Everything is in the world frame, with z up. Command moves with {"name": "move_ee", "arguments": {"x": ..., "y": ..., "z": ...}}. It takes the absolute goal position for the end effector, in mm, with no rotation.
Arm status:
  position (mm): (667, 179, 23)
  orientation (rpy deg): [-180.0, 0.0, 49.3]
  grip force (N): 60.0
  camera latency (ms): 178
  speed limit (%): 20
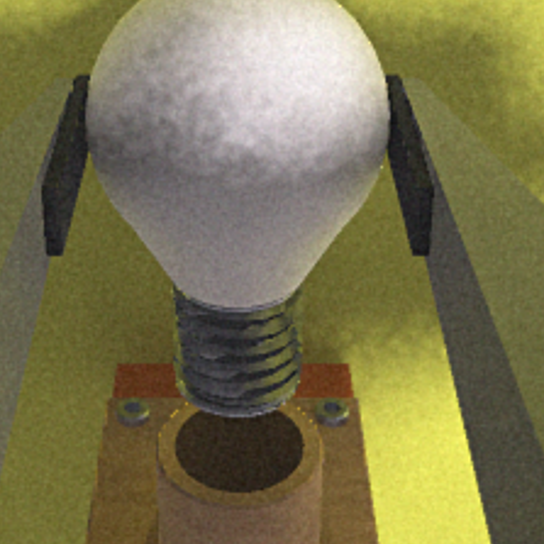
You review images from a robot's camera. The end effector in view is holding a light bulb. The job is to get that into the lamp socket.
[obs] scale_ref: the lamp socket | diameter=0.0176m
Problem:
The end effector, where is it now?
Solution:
(667, 179, 23)
